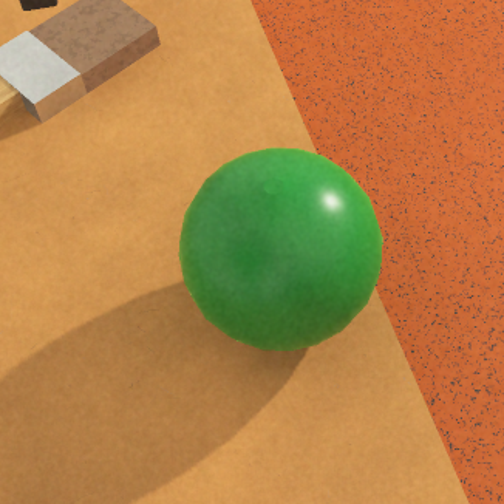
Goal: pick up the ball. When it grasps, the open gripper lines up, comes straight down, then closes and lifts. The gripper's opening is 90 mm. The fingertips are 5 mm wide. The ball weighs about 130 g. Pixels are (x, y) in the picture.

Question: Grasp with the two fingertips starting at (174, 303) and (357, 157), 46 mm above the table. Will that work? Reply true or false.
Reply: true
